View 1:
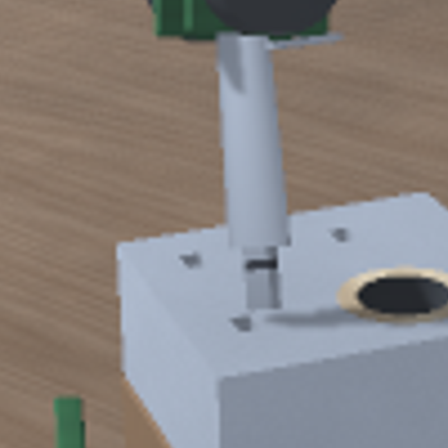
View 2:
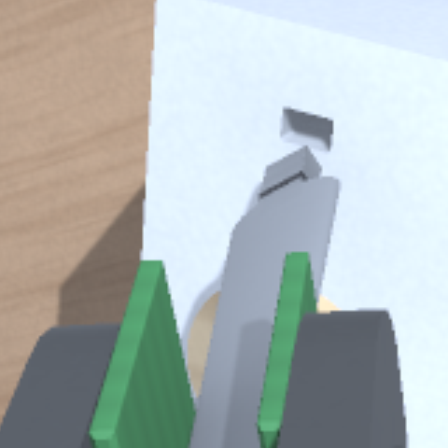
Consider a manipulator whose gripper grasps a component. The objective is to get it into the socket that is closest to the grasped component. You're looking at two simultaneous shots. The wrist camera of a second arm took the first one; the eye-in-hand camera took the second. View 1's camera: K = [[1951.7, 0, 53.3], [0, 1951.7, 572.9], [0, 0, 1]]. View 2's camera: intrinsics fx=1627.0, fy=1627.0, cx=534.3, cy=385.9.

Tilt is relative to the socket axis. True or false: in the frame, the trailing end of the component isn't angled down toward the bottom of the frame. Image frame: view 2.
False
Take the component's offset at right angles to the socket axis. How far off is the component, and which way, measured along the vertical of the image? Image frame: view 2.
2.6 mm toward the bottom
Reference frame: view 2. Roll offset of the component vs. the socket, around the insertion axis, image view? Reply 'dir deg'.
ccw 37.5
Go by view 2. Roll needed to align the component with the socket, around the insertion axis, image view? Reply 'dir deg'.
cw 37.5
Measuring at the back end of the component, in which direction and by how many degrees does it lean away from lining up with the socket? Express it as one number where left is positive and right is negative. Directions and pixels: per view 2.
-19.1°
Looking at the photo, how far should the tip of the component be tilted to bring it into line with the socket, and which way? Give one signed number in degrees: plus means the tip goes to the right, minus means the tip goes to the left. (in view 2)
19.1°
